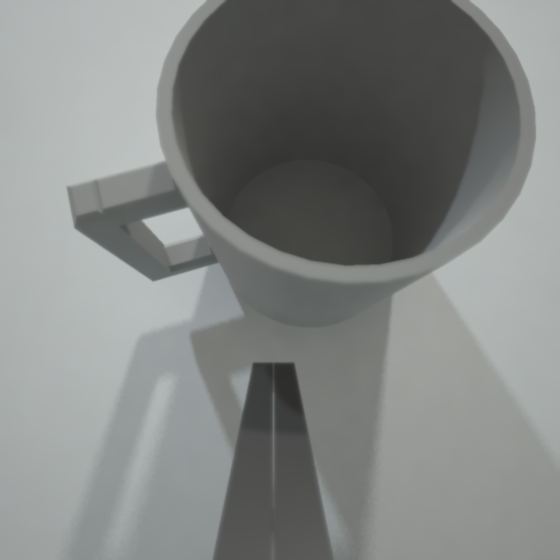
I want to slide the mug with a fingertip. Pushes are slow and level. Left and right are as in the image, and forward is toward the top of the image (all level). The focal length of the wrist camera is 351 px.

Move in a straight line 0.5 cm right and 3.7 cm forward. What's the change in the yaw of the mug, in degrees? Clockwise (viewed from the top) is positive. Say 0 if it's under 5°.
0

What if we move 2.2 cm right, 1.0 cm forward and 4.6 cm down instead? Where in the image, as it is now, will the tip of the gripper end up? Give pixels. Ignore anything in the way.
(322, 345)

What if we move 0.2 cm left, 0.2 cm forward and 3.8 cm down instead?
(269, 363)

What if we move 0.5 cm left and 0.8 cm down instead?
(258, 370)

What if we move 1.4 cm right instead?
(319, 371)

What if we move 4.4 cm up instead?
(273, 376)

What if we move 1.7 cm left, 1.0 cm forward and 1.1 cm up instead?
(211, 335)

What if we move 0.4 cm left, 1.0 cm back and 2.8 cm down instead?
(262, 396)
